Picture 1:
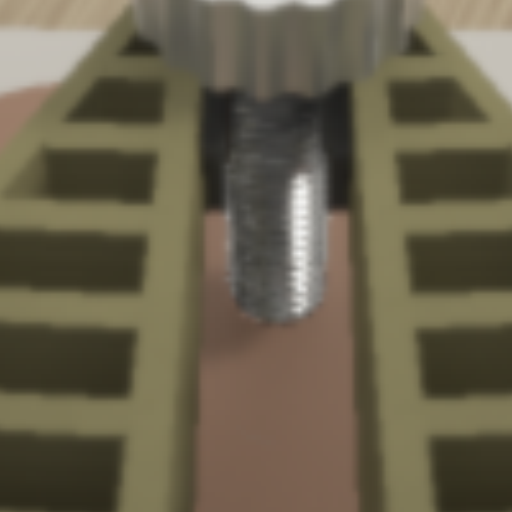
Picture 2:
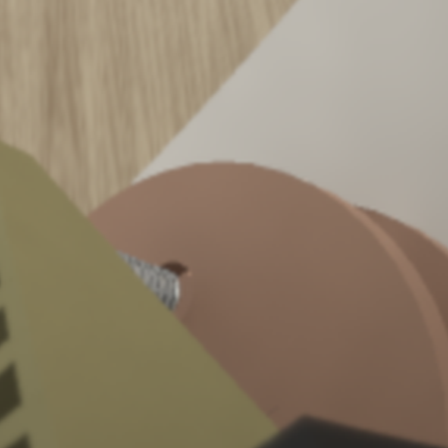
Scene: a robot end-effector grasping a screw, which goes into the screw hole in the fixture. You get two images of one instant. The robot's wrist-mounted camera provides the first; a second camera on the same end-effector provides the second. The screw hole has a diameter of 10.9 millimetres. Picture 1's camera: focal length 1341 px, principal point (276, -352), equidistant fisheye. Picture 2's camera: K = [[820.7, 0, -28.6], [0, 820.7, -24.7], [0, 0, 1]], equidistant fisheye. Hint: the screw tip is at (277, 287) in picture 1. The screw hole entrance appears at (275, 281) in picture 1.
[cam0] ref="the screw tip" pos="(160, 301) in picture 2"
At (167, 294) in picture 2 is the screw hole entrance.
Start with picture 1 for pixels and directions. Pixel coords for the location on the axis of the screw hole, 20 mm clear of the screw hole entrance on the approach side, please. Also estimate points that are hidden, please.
(285, 196)
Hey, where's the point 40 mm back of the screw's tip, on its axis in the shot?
(277, 11)
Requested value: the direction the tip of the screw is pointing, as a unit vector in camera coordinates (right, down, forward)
[0.00, 0.89, 0.46]
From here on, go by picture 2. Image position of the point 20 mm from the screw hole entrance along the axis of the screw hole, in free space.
(76, 271)
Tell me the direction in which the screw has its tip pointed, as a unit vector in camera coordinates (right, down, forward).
[0.85, 0.46, 0.24]
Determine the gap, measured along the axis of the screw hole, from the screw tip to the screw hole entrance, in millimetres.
2.7 mm
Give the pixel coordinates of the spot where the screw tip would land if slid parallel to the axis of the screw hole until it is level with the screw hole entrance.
(172, 303)
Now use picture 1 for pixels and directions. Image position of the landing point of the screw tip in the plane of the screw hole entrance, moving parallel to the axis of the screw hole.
(276, 297)
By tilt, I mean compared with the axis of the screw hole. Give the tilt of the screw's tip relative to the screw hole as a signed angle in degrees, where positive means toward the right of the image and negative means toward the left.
+3.9°
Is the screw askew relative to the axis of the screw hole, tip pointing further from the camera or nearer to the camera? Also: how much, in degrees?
nearer, 11.3°
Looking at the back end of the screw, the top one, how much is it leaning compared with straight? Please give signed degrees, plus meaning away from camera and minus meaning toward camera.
+11.3°
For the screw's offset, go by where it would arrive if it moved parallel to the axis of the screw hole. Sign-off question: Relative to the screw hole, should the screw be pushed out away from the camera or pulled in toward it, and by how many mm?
Out away from the camera, 1.9 mm
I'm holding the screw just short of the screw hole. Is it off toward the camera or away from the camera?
It's off toward the camera.
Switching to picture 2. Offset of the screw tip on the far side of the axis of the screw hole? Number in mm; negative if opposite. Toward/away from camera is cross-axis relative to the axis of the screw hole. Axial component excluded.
-1.5
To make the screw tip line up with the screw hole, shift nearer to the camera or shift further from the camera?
further
